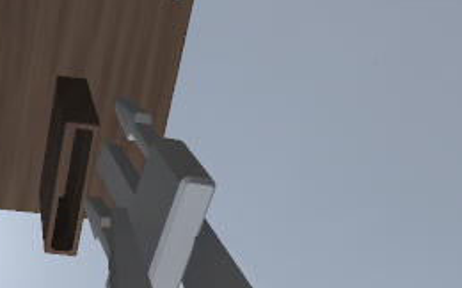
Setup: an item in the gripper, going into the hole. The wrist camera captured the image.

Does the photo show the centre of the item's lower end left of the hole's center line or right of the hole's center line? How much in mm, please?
11.3 mm right

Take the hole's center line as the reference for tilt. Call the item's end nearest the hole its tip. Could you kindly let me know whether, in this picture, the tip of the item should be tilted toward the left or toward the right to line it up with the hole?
The tip should be tilted toward the right.

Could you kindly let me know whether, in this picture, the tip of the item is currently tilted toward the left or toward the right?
The tip is tilted toward the left.

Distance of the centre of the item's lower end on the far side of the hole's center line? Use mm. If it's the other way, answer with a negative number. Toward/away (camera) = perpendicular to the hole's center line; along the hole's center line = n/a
-9.7

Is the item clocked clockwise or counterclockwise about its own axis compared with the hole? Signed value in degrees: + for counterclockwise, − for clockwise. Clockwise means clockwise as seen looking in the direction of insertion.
-6

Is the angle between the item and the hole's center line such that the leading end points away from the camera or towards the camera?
towards

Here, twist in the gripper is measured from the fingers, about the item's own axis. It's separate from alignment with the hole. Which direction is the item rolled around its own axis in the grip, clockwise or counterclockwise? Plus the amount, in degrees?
15 degrees clockwise

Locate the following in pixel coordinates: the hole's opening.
[71, 191]

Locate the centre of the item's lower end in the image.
[108, 154]

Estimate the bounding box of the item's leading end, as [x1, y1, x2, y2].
[83, 96, 134, 209]

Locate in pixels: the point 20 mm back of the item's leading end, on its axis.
[130, 194]

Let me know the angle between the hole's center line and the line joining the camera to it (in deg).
29

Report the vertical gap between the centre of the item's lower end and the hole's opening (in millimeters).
2.7

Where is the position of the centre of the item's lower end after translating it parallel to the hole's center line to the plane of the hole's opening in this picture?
[106, 150]

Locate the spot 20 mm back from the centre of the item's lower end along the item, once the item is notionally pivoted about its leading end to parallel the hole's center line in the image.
[119, 193]

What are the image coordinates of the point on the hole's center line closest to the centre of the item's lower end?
[72, 196]

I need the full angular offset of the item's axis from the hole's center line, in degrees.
7
